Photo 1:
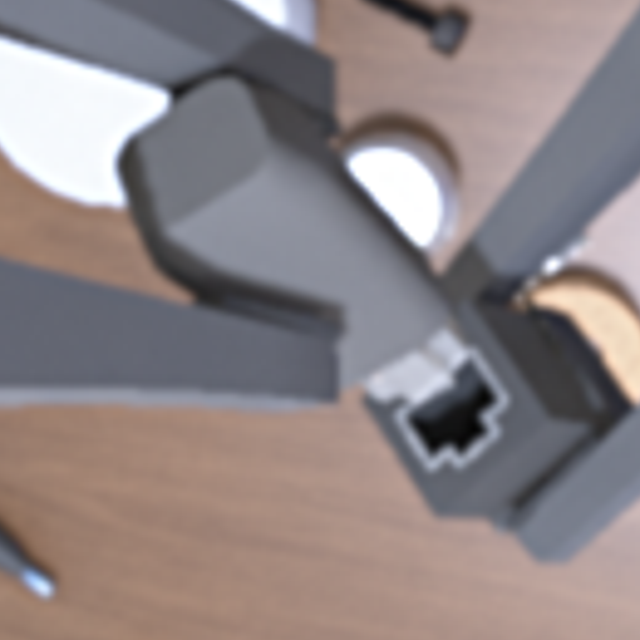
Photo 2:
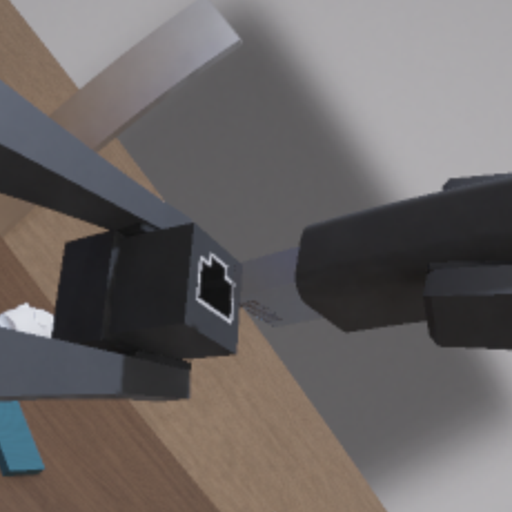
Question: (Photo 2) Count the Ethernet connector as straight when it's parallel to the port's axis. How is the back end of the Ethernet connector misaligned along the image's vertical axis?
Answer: Tilted up

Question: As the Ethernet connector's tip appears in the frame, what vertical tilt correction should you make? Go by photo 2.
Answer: Tip tilted up

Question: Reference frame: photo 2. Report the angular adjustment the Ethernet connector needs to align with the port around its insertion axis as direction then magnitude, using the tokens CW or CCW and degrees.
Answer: CCW 7

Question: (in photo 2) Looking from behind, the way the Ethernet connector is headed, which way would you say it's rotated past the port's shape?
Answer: Clockwise.

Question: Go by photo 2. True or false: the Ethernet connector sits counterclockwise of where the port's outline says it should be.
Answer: False.

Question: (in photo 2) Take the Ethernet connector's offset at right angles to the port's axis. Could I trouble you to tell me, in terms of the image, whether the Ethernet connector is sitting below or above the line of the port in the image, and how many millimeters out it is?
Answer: Below, 1.9 mm

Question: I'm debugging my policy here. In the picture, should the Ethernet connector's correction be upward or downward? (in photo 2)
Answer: Upward

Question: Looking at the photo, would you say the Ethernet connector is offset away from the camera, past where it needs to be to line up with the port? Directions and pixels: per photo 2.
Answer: No

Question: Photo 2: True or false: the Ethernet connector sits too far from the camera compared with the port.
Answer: False

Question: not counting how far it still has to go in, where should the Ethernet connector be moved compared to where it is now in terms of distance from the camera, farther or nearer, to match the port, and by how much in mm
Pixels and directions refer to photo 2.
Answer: farther, 5.3 mm

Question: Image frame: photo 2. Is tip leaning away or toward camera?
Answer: away
